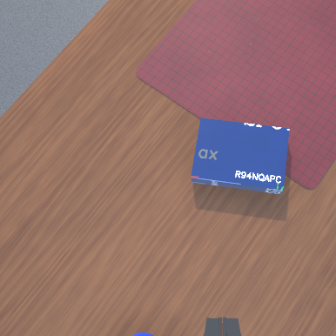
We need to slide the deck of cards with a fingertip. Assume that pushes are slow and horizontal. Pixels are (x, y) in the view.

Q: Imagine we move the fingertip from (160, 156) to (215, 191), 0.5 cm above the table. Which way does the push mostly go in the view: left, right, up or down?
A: right

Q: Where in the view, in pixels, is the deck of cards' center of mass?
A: (240, 155)

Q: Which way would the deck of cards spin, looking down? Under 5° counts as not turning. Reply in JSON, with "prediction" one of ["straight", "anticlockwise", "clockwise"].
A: {"prediction": "anticlockwise"}
